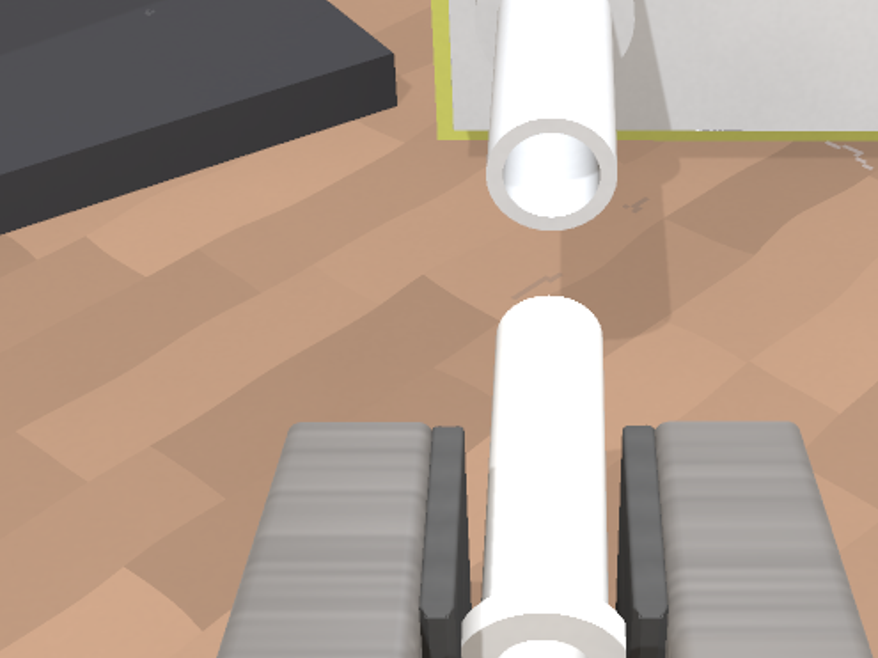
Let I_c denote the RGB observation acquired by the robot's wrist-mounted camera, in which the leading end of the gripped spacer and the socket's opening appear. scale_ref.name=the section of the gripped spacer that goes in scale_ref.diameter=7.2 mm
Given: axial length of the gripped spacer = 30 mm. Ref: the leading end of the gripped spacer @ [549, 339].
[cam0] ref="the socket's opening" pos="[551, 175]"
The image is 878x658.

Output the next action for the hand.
It's lined up and straight, so guide it straight in.
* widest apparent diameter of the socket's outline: 97 px
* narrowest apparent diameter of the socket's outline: 83 px
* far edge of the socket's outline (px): [550, 216]
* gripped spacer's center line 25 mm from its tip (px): [544, 609]
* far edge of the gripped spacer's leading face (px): [548, 381]
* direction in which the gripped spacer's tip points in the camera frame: [0.03, -0.65, 0.76]
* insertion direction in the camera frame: [0.03, -0.65, 0.76]
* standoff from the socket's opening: 20.8 mm
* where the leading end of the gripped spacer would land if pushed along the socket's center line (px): [552, 174]
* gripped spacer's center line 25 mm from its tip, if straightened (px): [544, 610]
